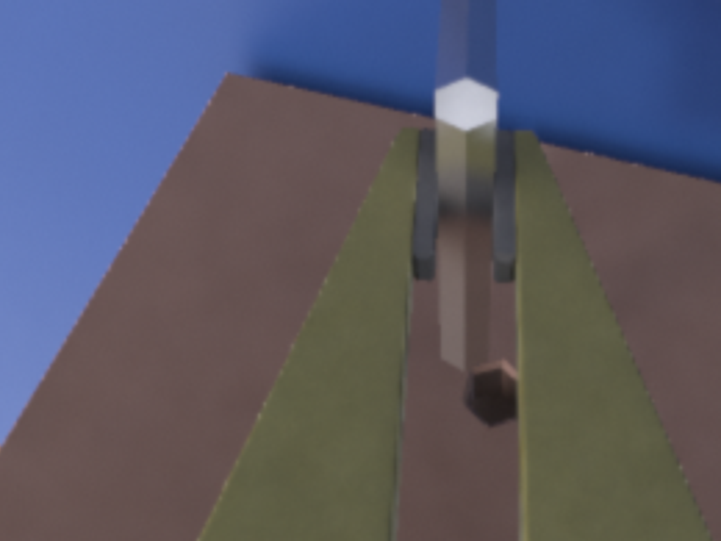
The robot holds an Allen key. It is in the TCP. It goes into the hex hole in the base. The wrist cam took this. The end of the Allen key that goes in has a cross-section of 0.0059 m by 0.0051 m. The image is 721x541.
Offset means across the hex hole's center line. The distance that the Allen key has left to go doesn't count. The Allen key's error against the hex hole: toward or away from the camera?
Away
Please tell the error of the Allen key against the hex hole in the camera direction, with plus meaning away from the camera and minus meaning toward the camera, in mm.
+1 mm
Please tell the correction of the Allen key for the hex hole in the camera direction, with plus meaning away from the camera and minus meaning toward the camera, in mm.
-1 mm
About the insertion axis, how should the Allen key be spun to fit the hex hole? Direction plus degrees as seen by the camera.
CW 14°
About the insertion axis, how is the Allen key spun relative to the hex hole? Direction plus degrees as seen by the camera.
CCW 14°
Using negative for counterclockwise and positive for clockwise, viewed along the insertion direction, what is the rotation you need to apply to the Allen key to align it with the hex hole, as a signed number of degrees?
+14°
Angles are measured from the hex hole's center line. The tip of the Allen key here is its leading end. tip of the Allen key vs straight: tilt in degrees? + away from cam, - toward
-7°
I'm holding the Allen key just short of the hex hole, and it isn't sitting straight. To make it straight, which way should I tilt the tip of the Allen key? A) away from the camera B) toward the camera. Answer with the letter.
A
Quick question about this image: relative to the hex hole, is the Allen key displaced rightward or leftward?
It's displaced leftward.
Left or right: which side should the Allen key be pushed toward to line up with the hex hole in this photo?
right
